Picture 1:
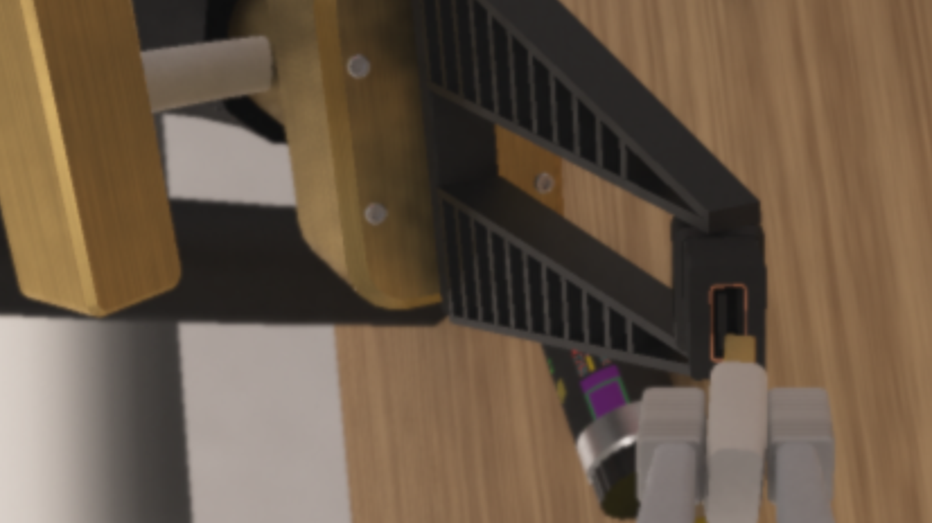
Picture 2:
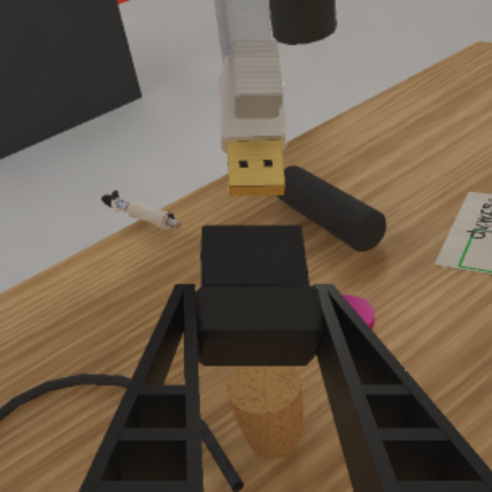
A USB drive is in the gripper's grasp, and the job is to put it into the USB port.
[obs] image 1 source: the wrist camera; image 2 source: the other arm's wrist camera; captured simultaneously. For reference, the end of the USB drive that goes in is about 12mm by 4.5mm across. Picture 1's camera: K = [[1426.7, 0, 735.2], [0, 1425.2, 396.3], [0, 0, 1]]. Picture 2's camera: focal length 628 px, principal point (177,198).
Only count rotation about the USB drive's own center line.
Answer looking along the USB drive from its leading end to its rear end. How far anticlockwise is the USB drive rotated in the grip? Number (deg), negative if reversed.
3.9
